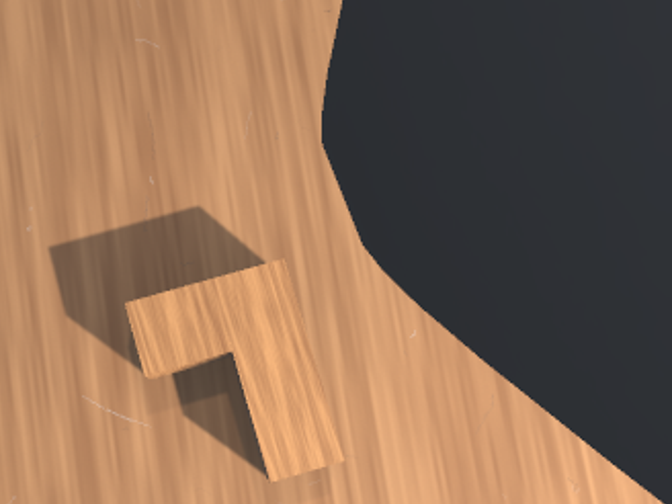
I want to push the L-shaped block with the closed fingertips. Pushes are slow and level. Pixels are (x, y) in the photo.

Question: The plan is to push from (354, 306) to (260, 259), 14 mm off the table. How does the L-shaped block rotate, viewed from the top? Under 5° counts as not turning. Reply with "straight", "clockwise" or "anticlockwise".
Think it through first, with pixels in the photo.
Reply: In the photo, it goes mostly left.
The center of mass is at (245, 358).
The push's line passes above the center of mass.
Pushing left, above the center of mass, turns it counterclockwise.
Answer: anticlockwise
